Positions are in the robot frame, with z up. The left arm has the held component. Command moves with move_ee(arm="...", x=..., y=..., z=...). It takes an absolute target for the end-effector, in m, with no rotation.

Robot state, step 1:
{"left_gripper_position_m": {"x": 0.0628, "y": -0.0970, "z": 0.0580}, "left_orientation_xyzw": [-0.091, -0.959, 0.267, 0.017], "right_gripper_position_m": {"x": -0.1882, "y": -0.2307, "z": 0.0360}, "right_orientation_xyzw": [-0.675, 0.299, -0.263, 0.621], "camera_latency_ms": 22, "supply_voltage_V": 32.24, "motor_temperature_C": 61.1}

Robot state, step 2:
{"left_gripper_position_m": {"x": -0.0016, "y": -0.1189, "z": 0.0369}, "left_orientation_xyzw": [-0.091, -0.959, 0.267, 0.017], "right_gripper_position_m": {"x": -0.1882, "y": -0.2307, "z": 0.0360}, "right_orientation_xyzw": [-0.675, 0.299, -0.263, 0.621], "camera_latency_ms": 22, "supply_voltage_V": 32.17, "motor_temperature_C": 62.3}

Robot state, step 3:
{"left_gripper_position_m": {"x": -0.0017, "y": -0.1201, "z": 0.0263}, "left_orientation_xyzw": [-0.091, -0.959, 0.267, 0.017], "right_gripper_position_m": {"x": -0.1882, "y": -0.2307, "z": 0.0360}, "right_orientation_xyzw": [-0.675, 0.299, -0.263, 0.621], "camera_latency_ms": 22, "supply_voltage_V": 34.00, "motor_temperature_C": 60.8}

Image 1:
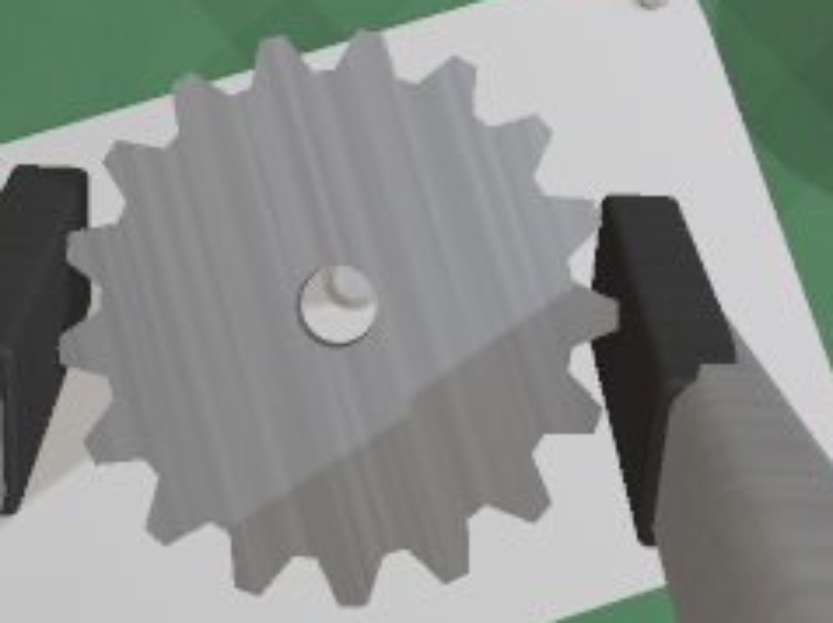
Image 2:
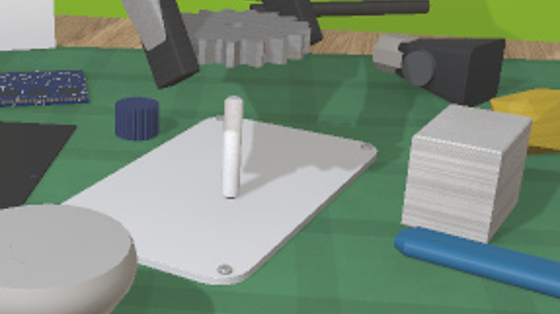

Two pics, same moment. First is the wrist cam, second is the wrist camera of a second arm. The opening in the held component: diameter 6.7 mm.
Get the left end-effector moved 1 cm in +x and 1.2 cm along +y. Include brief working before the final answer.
Now at {"x": -0.0017, "y": -0.1201, "z": 0.0263}
Move by {"x": 0.0100, "y": 0.0120, "z": 0.0000}
x: -0.0017 + 0.0100 = 0.0083
y: -0.1201 + 0.0120 = -0.1081
z: 0.0263 + 0.0000 = 0.0263
=> move_ee(arm="left", x=0.0083, y=-0.1081, z=0.0263)

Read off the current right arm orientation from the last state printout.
[-0.675, 0.299, -0.263, 0.621]

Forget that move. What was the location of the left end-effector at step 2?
{"x": -0.0016, "y": -0.1189, "z": 0.0369}
